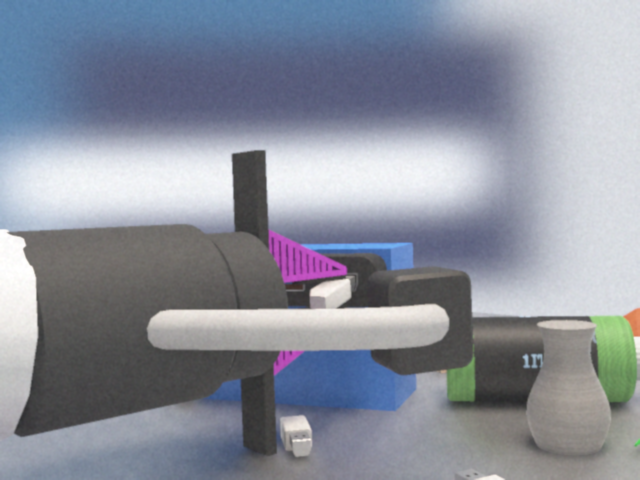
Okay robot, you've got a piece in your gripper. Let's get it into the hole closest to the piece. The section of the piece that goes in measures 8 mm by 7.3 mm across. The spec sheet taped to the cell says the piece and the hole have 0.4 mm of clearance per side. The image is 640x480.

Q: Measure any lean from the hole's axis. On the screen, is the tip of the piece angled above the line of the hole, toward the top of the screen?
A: Yes
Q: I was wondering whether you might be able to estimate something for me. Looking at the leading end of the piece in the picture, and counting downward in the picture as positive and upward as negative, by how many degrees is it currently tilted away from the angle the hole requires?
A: -6°
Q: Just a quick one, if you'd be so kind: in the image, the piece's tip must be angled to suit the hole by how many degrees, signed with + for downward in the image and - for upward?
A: +6°
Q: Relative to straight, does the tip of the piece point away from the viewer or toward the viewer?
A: toward
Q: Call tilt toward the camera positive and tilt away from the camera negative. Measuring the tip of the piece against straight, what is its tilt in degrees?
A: +5°
